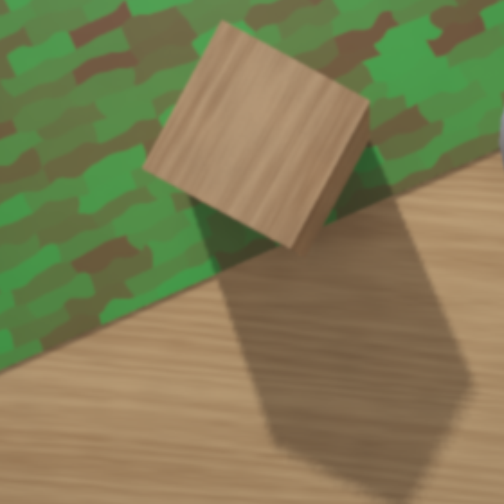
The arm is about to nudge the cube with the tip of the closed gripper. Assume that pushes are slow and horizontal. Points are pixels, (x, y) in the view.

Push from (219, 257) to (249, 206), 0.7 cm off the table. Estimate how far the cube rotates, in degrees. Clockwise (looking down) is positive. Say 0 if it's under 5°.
0
